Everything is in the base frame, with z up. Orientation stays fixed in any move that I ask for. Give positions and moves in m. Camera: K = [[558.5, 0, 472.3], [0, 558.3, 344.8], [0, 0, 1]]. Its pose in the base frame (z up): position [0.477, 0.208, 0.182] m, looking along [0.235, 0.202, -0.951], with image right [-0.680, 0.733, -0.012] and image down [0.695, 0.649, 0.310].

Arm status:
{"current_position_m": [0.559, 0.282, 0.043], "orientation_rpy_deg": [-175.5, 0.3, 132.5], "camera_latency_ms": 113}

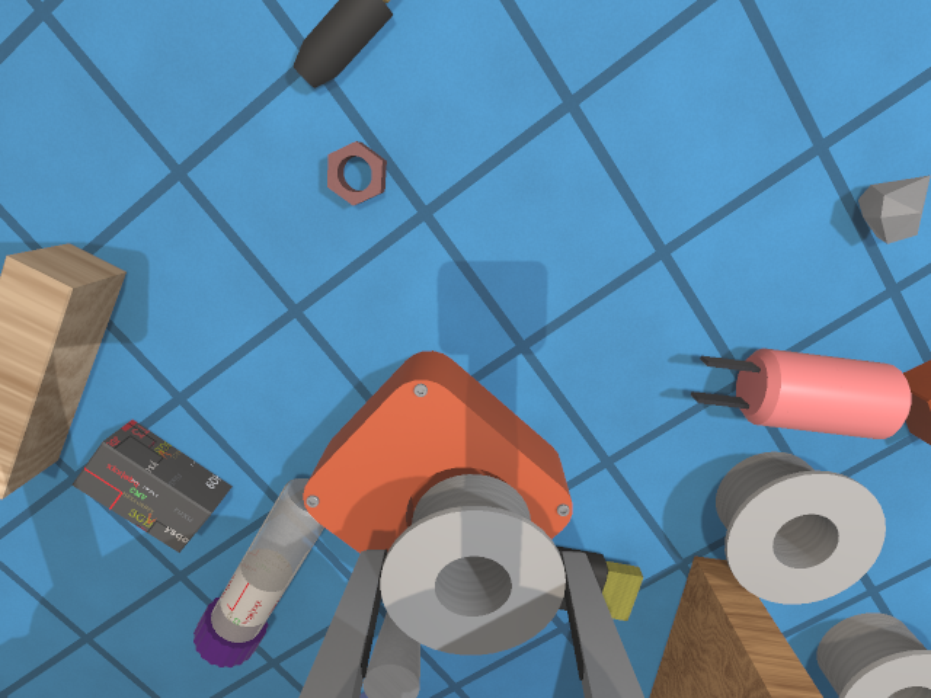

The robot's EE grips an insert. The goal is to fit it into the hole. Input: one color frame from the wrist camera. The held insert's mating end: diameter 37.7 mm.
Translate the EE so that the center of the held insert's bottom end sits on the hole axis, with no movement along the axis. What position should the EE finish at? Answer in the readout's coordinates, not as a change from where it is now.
[0.561, 0.280, 0.043]
